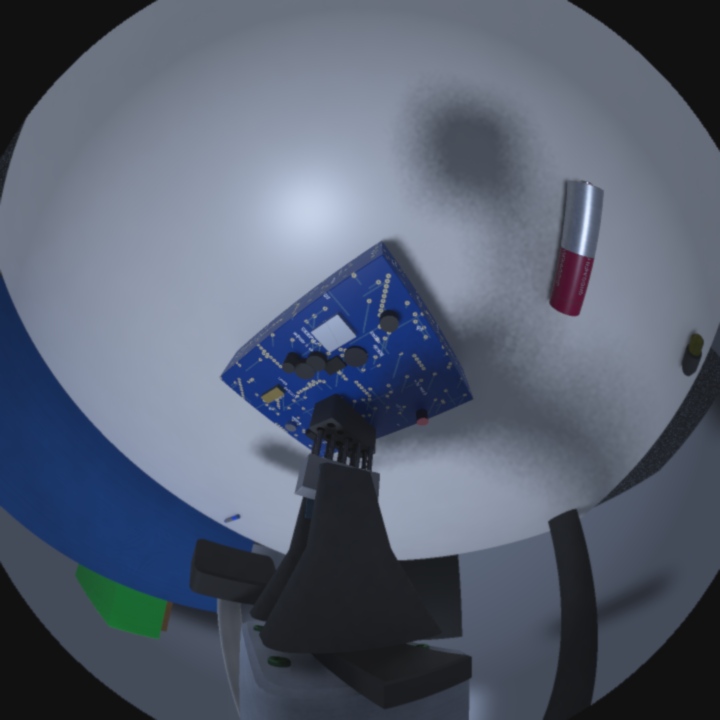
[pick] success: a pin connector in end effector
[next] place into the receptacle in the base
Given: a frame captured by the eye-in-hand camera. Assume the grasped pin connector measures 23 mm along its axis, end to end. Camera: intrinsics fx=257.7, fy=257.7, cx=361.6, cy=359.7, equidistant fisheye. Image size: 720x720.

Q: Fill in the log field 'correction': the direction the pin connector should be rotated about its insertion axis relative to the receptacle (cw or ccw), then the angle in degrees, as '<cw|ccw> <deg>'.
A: cw 28
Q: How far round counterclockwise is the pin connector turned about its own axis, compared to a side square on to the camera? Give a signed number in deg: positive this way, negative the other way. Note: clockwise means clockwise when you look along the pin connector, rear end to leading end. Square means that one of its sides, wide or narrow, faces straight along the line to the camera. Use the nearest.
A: -19
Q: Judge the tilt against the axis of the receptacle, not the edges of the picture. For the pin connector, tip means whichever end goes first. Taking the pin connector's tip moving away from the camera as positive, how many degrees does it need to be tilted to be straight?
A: 5°
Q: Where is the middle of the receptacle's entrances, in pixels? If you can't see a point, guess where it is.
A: (343,441)
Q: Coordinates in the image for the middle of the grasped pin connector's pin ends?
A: (344,442)
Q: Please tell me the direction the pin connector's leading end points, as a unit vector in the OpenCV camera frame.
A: [0.09, -0.67, 0.73]
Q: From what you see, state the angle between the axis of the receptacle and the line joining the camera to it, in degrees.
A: 56
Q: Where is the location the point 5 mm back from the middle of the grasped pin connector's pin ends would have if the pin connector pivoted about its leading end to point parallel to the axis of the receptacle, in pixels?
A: (342,453)
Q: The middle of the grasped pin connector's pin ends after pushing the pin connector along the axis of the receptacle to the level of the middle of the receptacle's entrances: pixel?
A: (344,441)
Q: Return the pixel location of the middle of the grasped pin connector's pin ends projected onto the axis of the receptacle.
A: (343,442)
